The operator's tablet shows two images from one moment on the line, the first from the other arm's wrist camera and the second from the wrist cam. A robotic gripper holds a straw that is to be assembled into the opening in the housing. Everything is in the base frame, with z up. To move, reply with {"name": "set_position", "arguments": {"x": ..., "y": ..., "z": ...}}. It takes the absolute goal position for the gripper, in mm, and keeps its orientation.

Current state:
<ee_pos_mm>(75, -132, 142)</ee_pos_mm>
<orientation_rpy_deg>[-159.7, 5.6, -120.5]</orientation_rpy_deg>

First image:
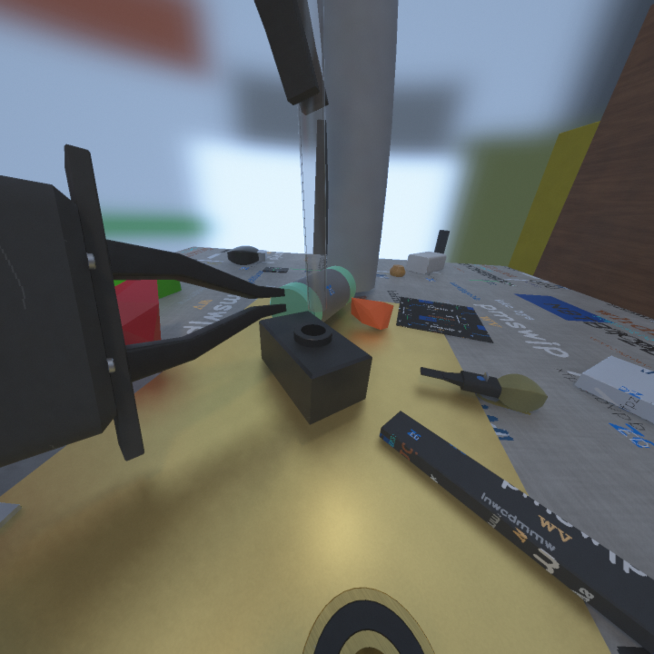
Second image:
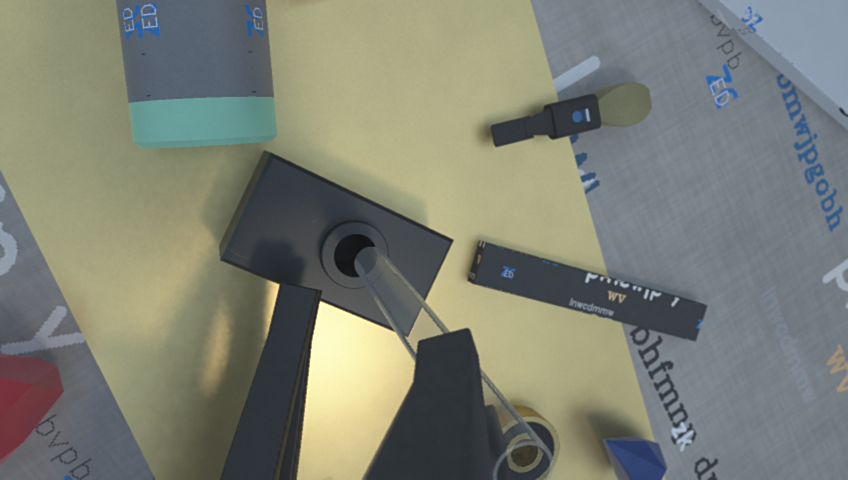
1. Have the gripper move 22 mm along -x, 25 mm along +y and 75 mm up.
{"name": "set_position", "arguments": {"x": 53, "y": -107, "z": 217}}
